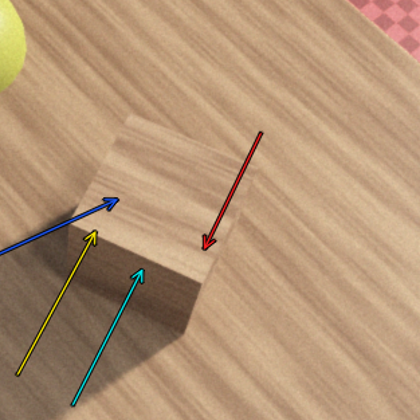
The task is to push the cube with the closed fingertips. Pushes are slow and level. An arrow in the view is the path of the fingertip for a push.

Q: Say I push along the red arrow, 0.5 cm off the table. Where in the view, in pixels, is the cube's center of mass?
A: [157, 226]

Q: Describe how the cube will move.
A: It slides, and turns clockwise by about 25° (seen from above).
